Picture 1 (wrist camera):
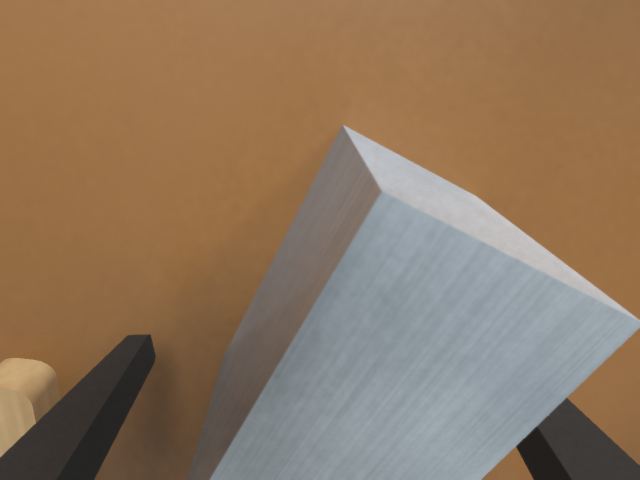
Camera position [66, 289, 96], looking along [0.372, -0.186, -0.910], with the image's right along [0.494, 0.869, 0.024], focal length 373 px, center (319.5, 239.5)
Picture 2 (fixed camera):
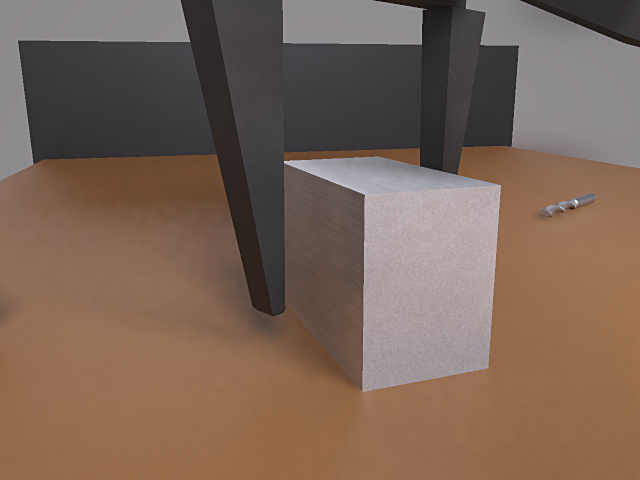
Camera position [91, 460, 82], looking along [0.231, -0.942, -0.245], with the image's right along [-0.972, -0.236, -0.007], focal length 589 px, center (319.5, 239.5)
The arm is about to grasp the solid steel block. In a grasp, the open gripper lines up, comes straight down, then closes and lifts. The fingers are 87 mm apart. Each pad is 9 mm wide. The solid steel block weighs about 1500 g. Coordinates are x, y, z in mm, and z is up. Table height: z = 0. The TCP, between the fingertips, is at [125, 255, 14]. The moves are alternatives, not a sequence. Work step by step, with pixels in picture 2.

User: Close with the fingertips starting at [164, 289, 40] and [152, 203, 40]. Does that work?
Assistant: Open fingertips: [224, 227] and [323, 187]
Their height above the table: 40 mm
Way in: clear.
The fingers overlap it by 16 mm from their tips.
They meet a corner or a slope.
That's too steep for friction to hold.
Answer: No

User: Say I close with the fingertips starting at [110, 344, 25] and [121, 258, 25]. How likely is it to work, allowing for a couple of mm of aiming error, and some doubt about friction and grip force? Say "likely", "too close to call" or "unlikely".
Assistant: Open fingertips: [362, 361] and [370, 253]
Their height above the table: 25 mm
Way in: a finger hits the solid steel block at [360, 169].
Answer: unlikely
